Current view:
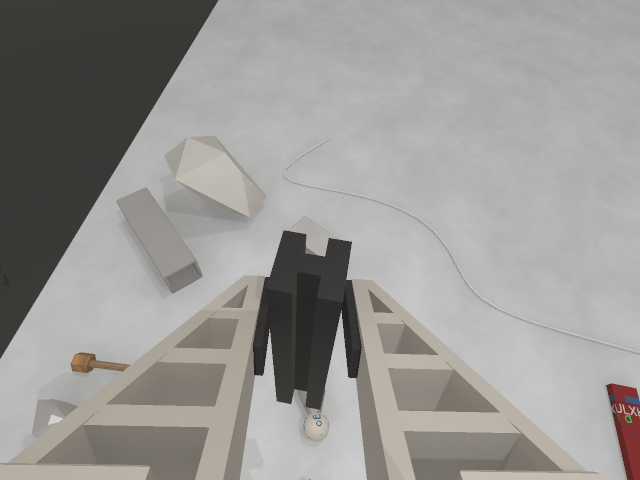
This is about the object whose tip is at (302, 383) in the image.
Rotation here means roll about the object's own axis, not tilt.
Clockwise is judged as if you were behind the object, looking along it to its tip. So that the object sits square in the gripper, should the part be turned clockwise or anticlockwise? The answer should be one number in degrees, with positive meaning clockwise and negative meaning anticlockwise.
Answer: -9
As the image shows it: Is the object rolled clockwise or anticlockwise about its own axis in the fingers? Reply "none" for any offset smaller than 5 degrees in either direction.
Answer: clockwise
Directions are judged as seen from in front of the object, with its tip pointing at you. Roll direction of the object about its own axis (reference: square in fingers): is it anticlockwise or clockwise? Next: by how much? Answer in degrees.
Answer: 9 degrees anticlockwise
